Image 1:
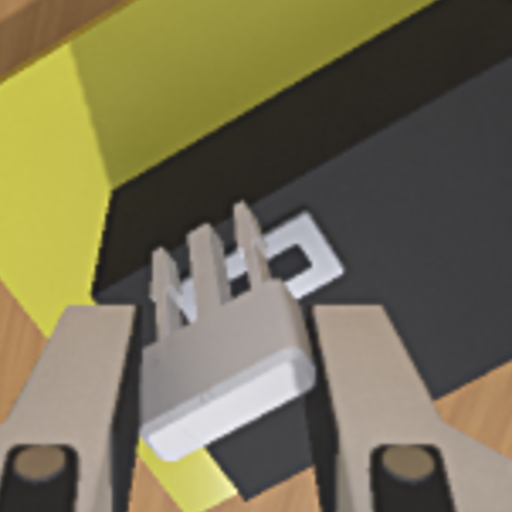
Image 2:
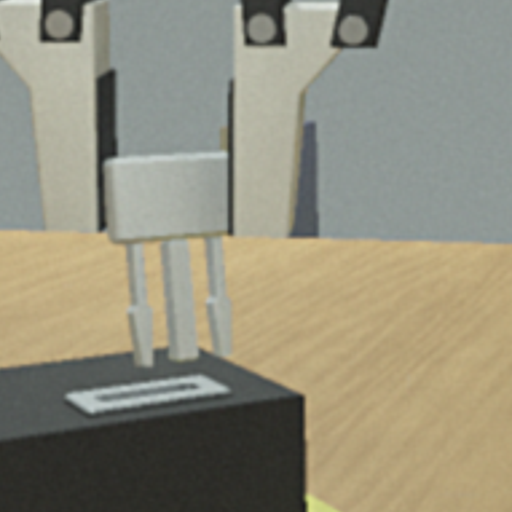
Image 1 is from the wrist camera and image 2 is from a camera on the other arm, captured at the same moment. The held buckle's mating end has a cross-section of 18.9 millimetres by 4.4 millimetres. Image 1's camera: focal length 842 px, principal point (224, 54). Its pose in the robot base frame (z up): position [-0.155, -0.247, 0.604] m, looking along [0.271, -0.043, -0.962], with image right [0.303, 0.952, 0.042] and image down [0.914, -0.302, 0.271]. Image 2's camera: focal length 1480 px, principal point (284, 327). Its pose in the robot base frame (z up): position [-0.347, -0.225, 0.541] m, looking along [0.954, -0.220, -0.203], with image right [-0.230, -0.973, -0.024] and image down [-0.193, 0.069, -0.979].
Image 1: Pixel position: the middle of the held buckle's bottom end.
(204, 236)
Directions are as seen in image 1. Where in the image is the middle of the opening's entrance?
(256, 282)
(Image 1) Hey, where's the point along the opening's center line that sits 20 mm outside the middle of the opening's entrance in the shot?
(267, 351)
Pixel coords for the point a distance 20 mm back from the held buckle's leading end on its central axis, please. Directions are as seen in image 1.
(217, 320)
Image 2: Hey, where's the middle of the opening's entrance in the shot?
(147, 392)
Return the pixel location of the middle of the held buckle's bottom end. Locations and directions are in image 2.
(184, 360)
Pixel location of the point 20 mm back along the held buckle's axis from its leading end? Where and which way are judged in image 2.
(174, 248)
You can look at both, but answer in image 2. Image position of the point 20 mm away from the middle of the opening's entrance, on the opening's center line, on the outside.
(143, 288)
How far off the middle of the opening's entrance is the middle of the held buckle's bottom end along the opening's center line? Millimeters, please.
9.4 mm
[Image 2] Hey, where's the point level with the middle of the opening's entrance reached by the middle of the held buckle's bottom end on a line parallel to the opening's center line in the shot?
(186, 411)
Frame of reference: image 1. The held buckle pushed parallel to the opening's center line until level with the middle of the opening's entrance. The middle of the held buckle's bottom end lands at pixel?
(203, 210)
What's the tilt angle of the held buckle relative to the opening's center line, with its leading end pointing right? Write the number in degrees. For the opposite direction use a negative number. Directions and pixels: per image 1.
-3
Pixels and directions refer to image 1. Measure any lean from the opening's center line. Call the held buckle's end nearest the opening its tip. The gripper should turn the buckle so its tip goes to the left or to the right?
So the tip goes to the right.
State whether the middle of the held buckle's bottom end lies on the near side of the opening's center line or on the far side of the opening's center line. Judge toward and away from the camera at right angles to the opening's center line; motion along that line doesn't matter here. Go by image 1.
Near side
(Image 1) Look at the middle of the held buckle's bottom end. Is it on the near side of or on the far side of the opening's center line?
Near side
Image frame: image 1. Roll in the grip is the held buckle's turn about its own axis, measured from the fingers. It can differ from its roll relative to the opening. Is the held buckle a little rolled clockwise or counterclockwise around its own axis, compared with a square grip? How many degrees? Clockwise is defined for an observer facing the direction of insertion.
31° counterclockwise
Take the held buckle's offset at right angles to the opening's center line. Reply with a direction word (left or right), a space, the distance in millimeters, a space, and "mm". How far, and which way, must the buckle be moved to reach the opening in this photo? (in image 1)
right 8.0 mm
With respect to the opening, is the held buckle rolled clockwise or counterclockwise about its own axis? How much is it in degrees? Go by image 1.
0°
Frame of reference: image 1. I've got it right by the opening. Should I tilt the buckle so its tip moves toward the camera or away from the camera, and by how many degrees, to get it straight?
Tip away from the camera, 7°
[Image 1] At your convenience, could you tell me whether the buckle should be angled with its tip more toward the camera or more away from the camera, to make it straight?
Away
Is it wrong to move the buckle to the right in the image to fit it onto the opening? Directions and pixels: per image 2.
Yes
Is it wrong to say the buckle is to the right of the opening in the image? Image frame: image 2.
No
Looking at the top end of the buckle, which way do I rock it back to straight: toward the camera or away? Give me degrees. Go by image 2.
Toward the camera, 8°
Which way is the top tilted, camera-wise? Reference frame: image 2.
Away from the camera.
